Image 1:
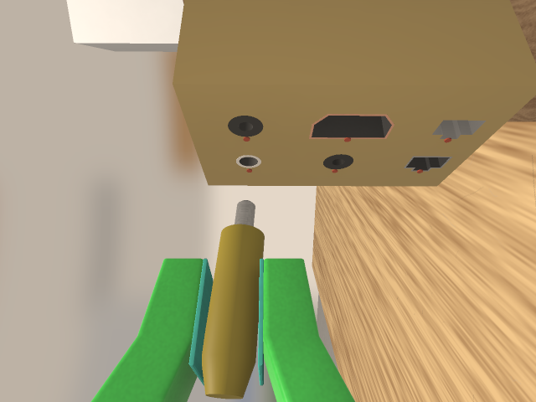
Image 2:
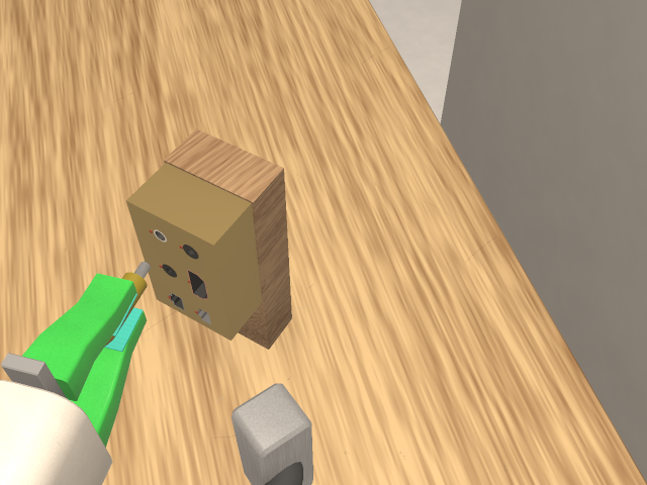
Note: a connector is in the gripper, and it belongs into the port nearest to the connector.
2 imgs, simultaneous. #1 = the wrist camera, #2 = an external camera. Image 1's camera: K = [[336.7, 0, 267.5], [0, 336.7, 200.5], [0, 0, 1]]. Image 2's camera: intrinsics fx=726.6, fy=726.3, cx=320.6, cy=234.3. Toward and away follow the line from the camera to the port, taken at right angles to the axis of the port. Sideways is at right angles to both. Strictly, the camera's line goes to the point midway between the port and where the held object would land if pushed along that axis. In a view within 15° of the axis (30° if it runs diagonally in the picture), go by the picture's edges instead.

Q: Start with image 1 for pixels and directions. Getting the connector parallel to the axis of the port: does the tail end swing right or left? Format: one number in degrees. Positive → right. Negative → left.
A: 4
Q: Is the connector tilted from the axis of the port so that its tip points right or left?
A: right
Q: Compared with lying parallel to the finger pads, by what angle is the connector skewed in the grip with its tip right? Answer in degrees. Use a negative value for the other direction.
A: 3
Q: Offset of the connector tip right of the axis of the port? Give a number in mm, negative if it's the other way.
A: -0.3
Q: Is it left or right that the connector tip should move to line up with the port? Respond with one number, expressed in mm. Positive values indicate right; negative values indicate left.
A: 0.3
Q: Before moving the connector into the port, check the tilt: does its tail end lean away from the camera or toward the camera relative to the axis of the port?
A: toward
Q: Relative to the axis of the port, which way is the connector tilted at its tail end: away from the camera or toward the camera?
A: toward
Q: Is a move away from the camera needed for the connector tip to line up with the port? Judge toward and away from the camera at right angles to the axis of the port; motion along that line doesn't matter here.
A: yes
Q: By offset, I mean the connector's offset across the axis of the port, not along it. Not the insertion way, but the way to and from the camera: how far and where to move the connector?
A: 5.7 mm farther from the camera
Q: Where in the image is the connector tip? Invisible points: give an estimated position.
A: (246,203)
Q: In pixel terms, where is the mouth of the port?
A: (248,161)
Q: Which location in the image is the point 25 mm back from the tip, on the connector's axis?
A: (237,283)
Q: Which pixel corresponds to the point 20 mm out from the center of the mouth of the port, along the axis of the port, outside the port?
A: (247,217)
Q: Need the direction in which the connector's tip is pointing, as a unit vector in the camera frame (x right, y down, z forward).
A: [0.06, -0.81, 0.59]
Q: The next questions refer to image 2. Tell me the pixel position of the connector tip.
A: (146,264)
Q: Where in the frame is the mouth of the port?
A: (160,236)
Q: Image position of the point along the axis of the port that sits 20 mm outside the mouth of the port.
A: (134,262)
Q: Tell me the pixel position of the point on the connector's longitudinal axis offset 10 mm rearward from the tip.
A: (136,279)
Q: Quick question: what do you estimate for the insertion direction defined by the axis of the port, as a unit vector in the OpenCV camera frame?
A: [0.52, -0.66, 0.54]
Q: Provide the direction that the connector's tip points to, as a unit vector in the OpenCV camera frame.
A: [0.31, -0.70, 0.64]
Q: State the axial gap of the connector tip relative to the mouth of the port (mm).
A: 17.7
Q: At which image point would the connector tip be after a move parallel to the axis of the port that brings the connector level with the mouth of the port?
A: (168,240)
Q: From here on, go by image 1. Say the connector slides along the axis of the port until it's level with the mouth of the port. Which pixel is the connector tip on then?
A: (247,152)
